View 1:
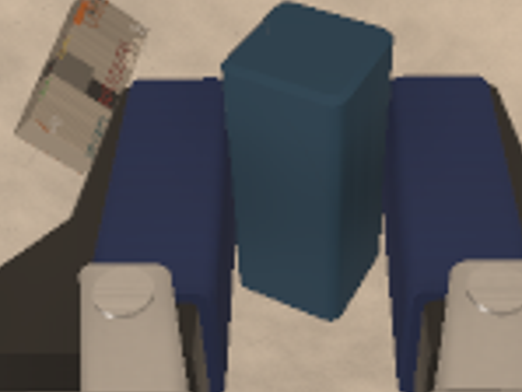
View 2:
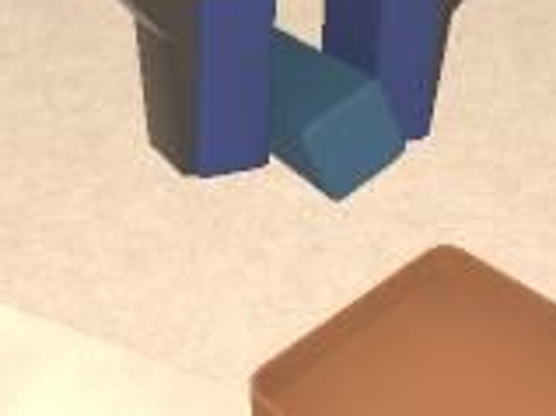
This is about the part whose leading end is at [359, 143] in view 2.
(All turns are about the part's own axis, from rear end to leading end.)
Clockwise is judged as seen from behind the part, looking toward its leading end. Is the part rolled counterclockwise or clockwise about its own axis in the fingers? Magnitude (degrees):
clockwise, 28°

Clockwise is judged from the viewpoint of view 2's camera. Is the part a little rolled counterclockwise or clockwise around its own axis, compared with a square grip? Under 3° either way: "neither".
counterclockwise

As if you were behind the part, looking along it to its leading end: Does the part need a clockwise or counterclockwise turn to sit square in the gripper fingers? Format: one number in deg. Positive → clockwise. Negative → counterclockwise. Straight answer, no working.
-28
